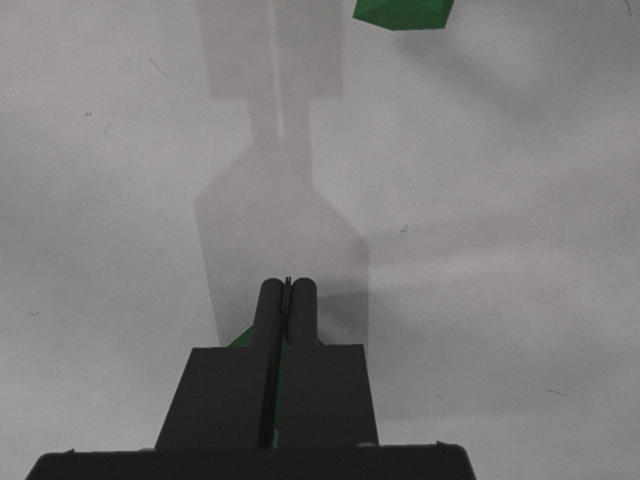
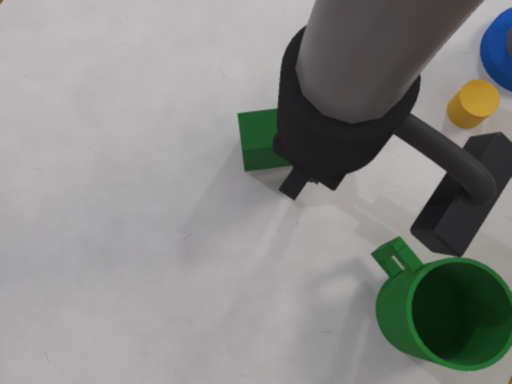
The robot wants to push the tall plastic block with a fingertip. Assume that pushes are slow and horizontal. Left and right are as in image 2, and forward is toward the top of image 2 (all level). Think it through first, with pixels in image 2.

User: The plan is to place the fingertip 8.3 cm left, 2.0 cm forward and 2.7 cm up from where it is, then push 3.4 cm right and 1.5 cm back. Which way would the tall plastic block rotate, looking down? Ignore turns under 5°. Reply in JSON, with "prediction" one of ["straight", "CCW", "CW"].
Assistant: Center of mass: (270, 140)
Path: (219, 142) to (258, 159)
Looking along the push, its line passes 2.4 cm right of the center of mass.
Pushing on the right turns it counterclockwise.
Answer: {"prediction": "CCW"}
